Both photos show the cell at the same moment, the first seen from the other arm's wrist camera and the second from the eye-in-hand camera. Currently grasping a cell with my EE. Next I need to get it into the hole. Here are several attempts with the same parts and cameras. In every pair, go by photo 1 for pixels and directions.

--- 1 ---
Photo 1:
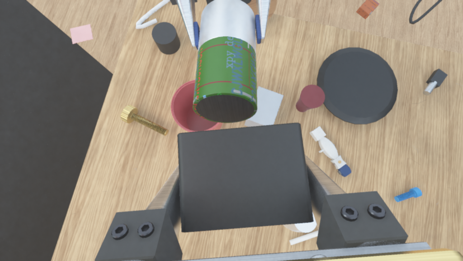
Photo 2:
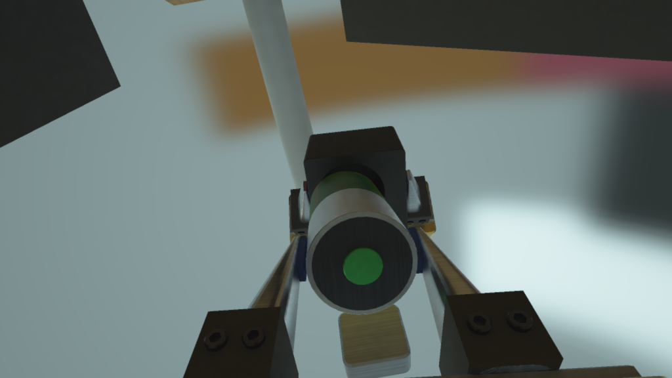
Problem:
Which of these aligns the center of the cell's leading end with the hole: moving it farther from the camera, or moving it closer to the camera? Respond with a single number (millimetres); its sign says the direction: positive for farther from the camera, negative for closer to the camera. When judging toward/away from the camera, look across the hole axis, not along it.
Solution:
-2.1
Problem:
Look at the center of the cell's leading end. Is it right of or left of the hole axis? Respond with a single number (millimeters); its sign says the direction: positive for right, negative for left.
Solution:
-2.8
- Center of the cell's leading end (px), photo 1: (225, 110)
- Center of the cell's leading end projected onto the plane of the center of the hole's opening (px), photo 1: (227, 138)

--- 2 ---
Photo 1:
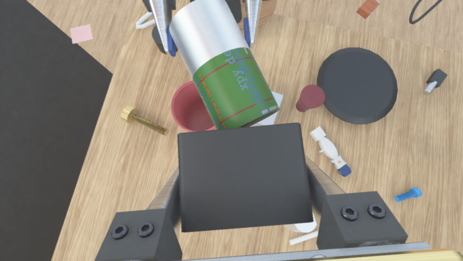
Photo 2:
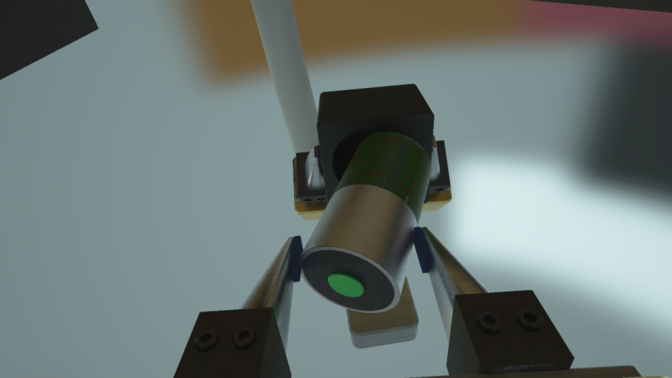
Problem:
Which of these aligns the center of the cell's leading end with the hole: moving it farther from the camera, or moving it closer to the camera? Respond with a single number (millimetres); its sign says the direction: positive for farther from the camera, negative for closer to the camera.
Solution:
-1.9
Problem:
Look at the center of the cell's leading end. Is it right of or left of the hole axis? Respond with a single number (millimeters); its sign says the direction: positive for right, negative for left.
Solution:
+9.3
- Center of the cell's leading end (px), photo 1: (250, 124)
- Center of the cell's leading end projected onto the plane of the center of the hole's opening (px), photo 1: (251, 136)

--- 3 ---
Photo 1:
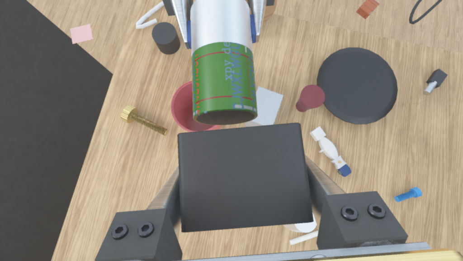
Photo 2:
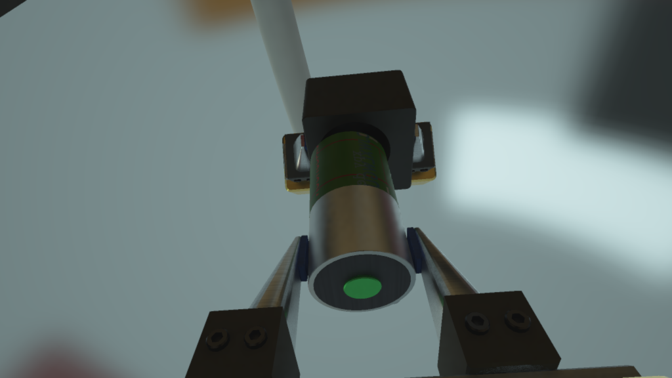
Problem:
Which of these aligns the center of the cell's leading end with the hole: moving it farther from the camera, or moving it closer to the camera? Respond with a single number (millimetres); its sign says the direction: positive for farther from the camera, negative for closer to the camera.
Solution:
-3.0
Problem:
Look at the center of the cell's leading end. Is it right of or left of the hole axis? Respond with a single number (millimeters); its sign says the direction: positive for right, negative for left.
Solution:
-2.9
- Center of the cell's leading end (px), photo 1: (225, 118)
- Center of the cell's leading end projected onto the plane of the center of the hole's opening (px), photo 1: (227, 138)

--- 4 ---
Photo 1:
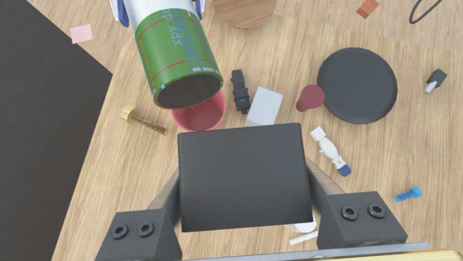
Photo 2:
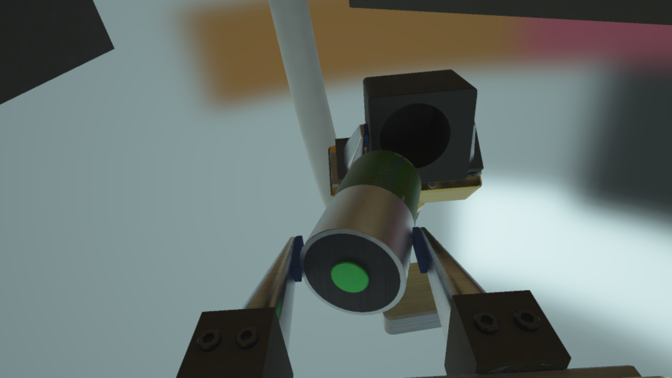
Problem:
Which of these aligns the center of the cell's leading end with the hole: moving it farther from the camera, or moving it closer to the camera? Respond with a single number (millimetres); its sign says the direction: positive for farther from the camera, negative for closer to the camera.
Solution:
+10.2
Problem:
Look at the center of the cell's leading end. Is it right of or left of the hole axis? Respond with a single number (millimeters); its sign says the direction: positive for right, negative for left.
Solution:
-18.9
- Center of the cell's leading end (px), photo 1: (190, 93)
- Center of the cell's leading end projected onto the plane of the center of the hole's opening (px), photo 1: (192, 137)

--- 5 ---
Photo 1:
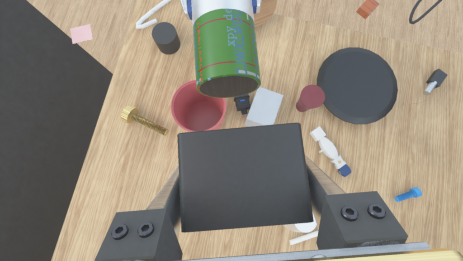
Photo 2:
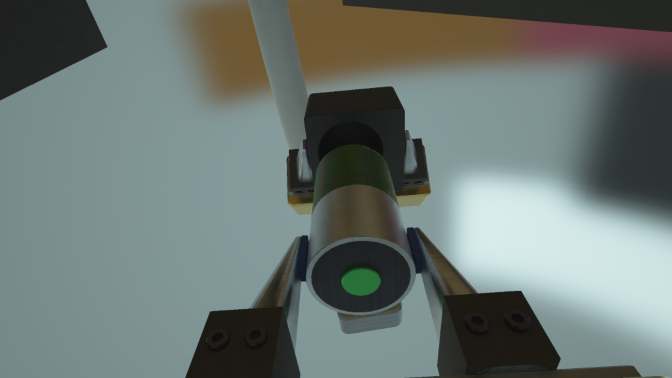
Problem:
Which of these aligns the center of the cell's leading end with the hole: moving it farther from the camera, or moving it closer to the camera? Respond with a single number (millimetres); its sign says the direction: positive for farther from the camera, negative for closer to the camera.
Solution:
0.0
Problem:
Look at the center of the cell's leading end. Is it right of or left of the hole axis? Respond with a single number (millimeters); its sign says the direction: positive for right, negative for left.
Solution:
0.0
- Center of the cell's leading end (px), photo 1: (228, 88)
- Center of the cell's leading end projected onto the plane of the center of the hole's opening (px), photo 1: (233, 137)
